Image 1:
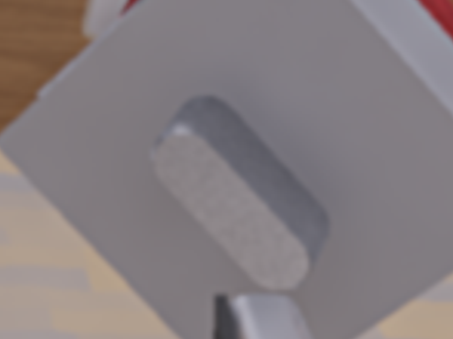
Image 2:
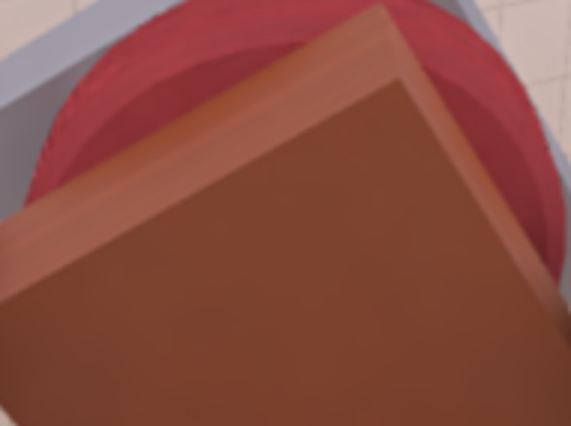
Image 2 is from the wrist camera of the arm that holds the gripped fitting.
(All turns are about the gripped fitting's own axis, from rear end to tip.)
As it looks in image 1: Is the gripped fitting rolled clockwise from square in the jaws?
yes

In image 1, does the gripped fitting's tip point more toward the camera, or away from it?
toward

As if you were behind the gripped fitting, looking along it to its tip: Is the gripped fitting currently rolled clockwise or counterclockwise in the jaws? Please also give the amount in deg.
32° counterclockwise
